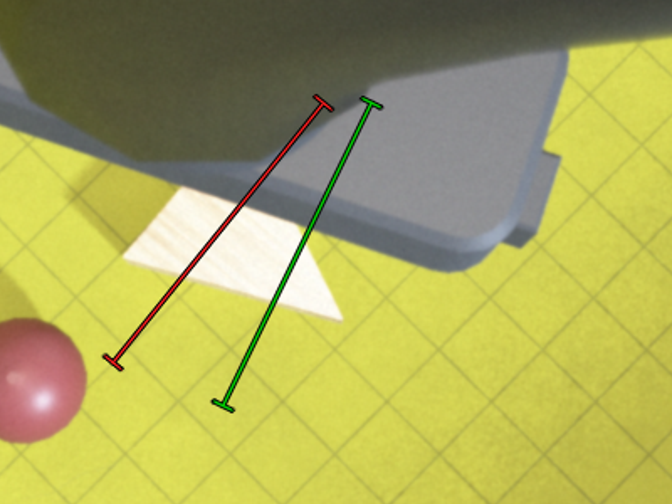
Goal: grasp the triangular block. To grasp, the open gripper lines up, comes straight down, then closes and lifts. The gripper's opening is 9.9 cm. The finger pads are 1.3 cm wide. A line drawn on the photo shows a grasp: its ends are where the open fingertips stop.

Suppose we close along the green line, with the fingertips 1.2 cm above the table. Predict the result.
It's held firmly, and lifts cleanly.
